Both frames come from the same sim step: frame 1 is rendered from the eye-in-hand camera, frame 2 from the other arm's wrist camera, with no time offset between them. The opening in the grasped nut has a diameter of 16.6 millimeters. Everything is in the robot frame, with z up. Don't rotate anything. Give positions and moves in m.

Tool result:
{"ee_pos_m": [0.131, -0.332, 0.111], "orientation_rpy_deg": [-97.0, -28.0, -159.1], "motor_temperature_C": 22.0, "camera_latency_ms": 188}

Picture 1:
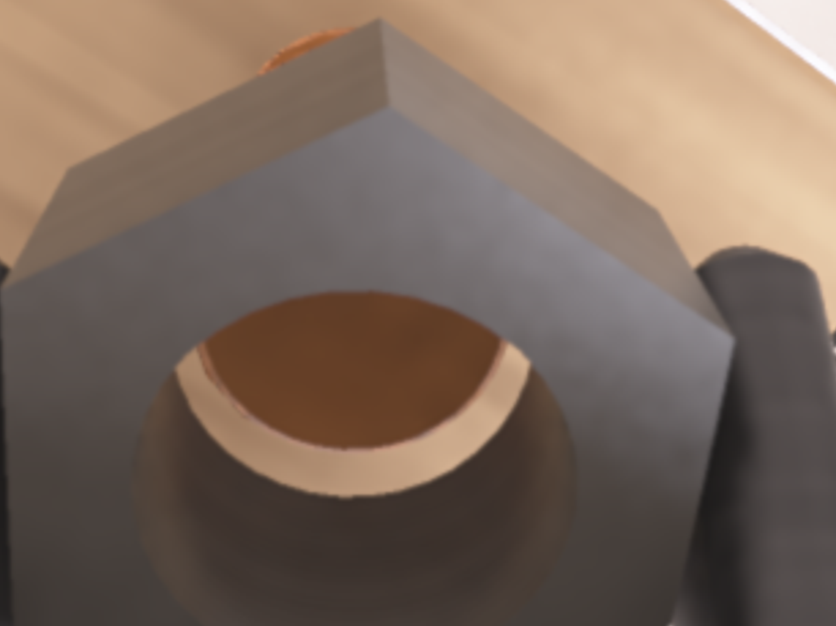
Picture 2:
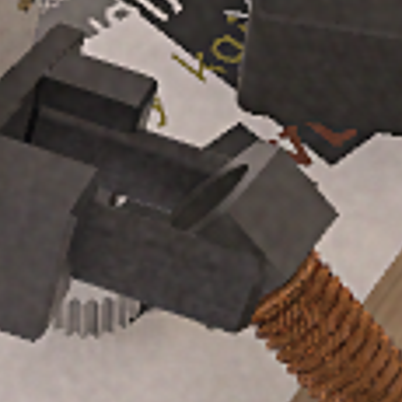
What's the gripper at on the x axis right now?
0.131 m
